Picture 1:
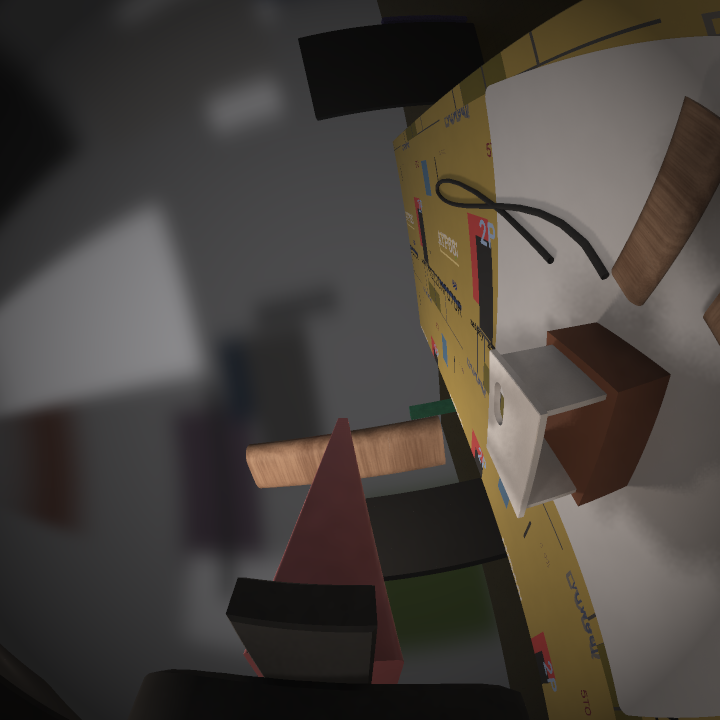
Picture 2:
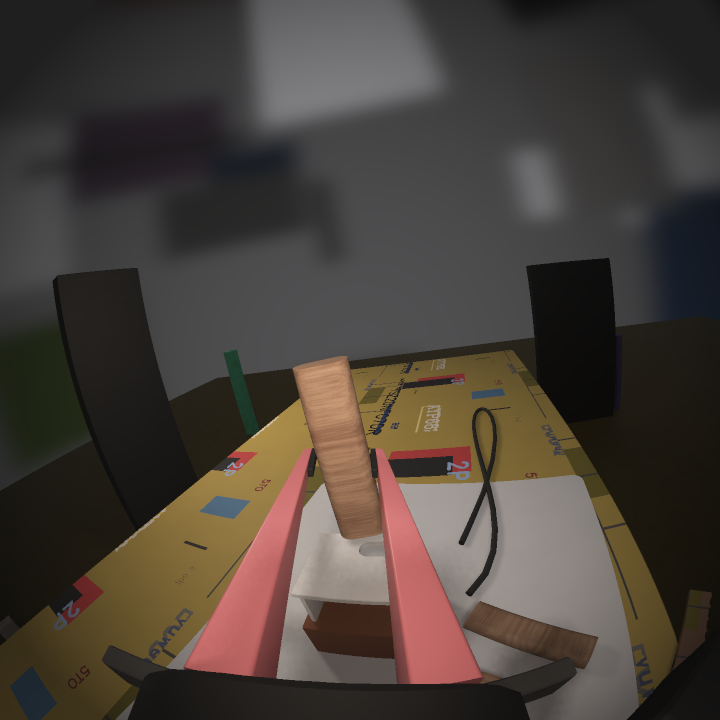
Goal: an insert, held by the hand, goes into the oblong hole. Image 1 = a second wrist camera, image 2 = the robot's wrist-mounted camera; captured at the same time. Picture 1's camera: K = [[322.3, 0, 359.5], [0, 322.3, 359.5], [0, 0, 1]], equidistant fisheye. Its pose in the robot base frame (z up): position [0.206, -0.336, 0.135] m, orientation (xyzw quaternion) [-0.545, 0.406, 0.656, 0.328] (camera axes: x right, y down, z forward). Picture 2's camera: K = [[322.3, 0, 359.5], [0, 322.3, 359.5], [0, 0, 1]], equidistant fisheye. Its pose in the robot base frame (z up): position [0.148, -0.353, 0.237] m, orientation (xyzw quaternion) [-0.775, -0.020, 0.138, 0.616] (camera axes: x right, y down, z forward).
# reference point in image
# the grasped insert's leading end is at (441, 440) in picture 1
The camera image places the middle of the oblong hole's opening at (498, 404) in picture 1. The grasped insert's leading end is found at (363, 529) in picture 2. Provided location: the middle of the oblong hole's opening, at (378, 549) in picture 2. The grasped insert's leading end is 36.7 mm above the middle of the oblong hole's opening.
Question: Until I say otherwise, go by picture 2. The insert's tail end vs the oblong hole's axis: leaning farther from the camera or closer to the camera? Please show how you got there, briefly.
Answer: If it were straight, the insert would be seen about 49° from end-on
It's seen about 50° from end-on
Its tail end leans 50 - 49 = 1° farther from the camera, so its tip points closer to the camera
Answer: Farther
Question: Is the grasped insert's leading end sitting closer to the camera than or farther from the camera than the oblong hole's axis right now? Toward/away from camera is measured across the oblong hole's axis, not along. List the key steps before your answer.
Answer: Picture 2: tip at (363, 529), oblong hole at (378, 549)
Picture 1: tip at (441, 440), oblong hole at (498, 404)
Let g be the gap along the axis, d the offset away from picture 2's camera, and s the offset to the right in picture 2
s ≈ -5.6 mm
In picture 2 it looks 12.7 mm out along the axis: 0.7 g + 0.71 d + 0.01 s = 12.7
In picture 1 it looks 29.9 mm out along the axis: 0.95 g + 0.3 d - 0.11 s = 29.9
Solving: g = 36.5 mm, d = -18.0 mm
Answer: Closer
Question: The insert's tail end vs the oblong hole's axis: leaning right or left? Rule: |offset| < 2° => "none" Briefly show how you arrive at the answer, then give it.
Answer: Tip at (363, 529)
50 mm back along its center line: (342, 453)
If it were straight, that would be at (344, 454)
The difference has a component of 1.6 px left
At about 2.06 px/mm, that's 1.6 / 2.06 = 0.8 mm
Its tail end leans asin(0.8 / 50) = 1° that way, so its tip points right
Answer: none
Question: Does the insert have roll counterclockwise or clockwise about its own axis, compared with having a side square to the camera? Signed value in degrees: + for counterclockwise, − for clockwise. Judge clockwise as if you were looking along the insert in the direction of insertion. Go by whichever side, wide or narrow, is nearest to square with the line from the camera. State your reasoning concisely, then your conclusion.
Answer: Across its tip, its midline runs from (341, 533) to (386, 525)
Square to the camera, that would run from (341, 535) to (385, 523)
So it's rolled about 9° clockwise
Answer: -9
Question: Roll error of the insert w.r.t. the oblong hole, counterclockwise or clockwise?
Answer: Counterclockwise
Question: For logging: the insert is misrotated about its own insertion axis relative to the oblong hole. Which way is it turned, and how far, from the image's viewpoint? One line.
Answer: counterclockwise 13 degrees
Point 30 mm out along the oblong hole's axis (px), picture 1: (446, 415)
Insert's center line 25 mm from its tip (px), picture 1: (390, 449)
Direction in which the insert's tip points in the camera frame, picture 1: [0.98, -0.19, -0.11]
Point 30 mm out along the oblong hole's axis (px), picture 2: (370, 516)
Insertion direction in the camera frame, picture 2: [0.19, 0.96, 0.20]
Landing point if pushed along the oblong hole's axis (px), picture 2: (374, 570)
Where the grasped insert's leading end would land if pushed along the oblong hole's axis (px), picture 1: (512, 424)
